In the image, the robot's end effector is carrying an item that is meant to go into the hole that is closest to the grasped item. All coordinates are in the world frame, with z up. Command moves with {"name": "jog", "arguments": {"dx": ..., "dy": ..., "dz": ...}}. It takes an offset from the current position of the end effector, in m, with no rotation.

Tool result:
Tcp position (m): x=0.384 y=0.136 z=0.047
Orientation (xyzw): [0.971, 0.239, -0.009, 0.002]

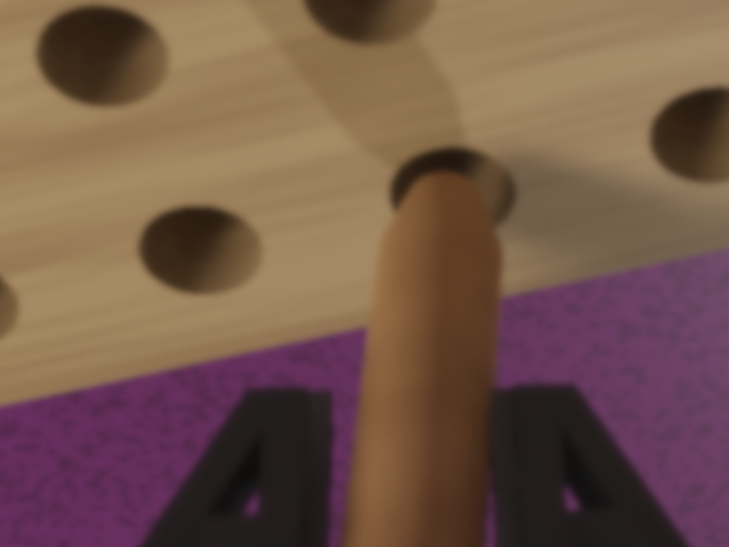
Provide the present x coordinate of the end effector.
0.384 m
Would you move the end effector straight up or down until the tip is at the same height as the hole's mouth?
{"name": "jog", "arguments": {"dx": 0.000, "dy": 0.000, "dz": -0.002}}
